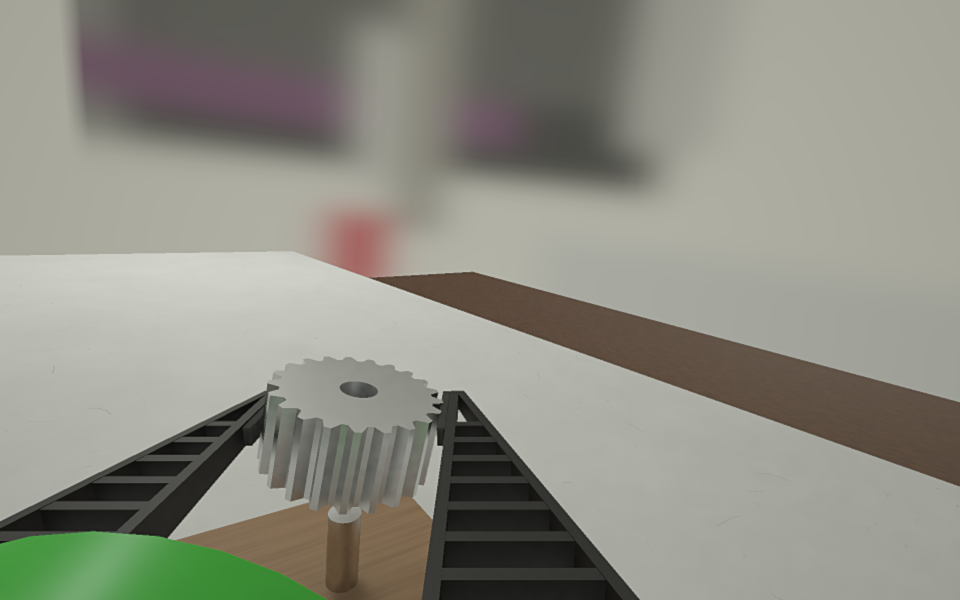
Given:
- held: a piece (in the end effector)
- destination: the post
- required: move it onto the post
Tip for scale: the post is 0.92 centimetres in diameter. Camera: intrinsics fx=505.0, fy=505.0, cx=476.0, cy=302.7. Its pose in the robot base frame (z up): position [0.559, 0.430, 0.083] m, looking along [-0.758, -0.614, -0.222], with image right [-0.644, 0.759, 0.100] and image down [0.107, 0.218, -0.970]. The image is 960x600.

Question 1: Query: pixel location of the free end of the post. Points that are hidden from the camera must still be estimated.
[344, 512]
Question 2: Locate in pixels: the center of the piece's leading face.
[346, 460]
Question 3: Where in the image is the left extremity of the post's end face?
[328, 513]
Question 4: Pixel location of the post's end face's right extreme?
[361, 511]
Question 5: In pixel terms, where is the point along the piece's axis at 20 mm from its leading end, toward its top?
[358, 393]
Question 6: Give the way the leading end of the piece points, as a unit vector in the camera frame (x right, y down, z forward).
[-0.22, 0.95, 0.22]
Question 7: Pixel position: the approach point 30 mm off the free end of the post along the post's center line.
[349, 414]
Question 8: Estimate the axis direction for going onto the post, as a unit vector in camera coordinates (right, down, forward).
[-0.10, 0.97, 0.22]
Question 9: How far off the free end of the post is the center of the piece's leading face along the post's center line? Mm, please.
16.8 mm
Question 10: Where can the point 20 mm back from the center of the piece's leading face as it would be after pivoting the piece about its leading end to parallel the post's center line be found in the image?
[349, 392]
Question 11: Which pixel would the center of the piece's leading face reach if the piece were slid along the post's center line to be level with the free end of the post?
[343, 513]
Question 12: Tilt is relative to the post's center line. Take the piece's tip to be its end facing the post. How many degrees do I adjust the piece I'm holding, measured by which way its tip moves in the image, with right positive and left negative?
7°
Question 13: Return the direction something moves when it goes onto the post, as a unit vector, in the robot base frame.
[0.00, 0.00, -1.00]
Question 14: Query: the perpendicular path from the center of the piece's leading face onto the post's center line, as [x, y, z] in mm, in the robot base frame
[-0.6, -0.2, 0.0]
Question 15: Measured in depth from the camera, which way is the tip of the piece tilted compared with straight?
Away from the camera
